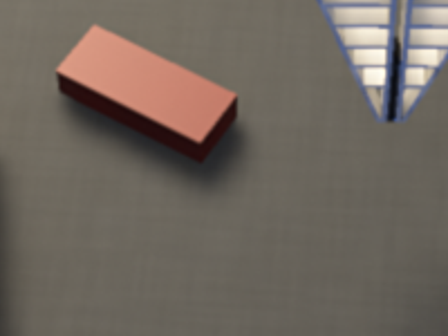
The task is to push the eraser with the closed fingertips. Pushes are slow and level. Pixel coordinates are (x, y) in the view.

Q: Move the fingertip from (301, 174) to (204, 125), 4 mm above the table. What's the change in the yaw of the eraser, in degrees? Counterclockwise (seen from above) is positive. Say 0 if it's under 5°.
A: 0
